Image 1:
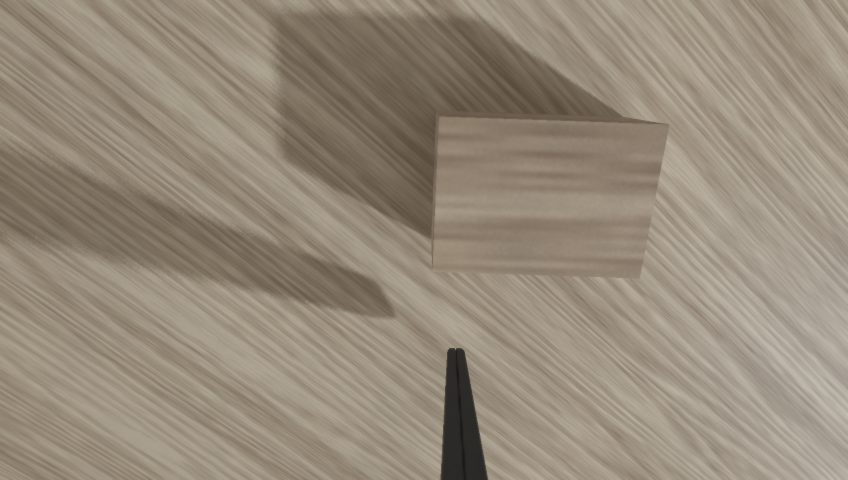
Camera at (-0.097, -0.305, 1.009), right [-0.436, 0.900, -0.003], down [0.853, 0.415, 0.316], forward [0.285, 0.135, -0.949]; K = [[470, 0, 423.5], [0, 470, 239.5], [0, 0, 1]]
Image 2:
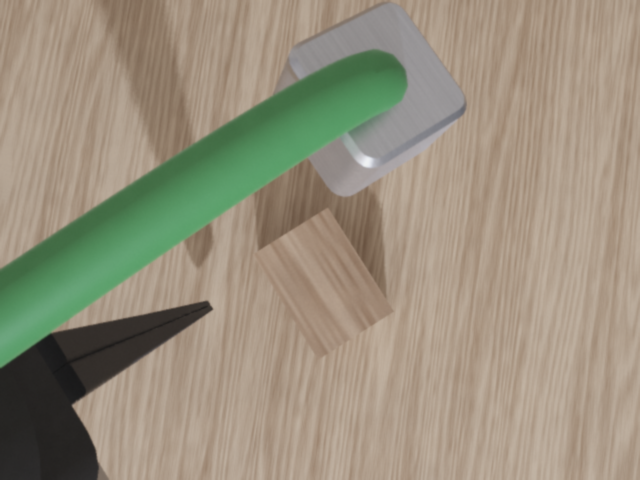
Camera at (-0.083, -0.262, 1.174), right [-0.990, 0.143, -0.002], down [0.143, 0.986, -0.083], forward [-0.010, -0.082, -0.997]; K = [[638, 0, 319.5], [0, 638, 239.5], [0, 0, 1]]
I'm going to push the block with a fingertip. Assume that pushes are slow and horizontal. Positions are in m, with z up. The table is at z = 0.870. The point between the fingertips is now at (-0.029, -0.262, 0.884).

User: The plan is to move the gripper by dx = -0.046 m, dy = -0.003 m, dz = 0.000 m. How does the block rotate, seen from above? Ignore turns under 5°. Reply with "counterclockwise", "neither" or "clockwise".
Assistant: neither
